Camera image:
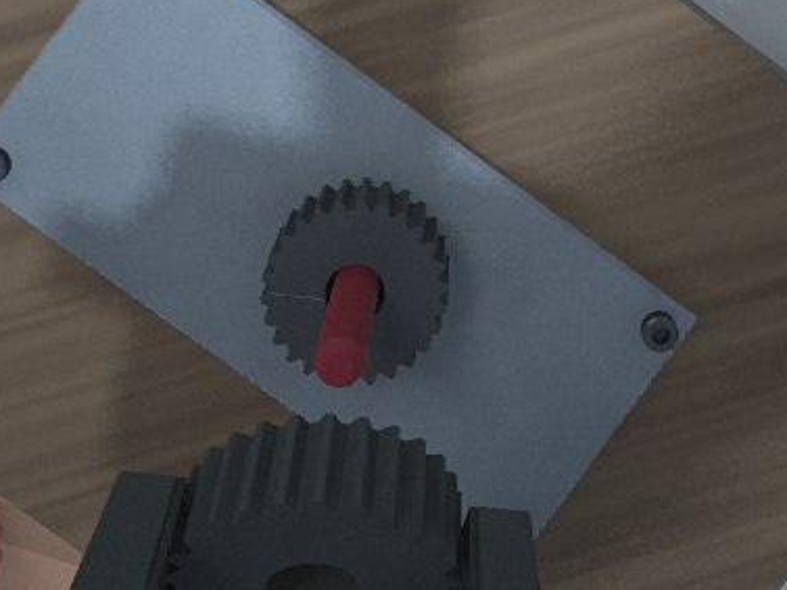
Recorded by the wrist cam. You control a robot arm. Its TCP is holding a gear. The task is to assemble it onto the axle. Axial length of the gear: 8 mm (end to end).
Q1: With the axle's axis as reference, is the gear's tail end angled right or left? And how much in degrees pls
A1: Right, 5 deg
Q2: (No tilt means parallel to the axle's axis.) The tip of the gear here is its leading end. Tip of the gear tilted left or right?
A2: Left
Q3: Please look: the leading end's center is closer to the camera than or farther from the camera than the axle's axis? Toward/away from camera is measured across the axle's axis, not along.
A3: Closer
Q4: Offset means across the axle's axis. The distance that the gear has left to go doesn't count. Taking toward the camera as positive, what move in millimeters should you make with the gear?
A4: -3.8 mm
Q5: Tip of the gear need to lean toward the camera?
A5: No
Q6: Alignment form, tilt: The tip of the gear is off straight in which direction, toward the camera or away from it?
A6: The tip is off straight by 21° toward the camera.
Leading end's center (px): [324, 500]
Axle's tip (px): [337, 369]
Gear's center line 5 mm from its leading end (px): [317, 553]
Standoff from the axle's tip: 25.6 mm
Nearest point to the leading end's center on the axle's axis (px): [302, 528]
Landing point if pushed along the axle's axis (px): [355, 348]
